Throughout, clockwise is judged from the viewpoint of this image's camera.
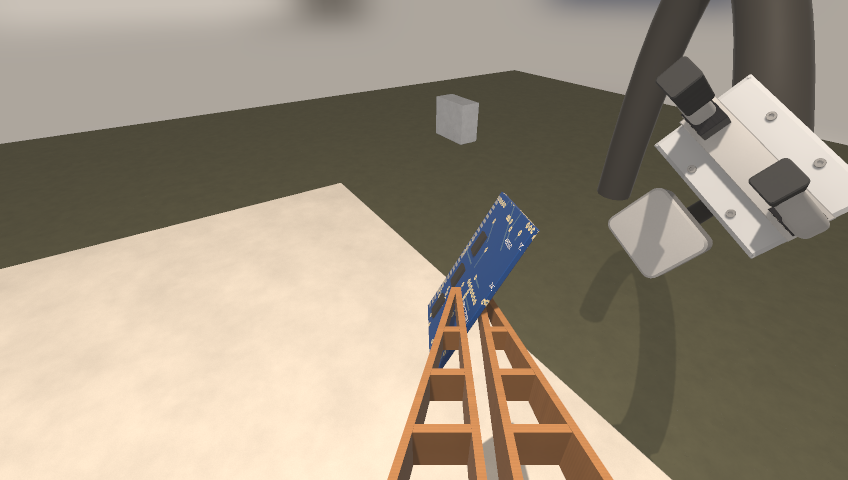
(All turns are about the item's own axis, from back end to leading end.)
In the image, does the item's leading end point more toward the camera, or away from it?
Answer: away
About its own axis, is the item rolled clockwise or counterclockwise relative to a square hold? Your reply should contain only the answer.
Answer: clockwise
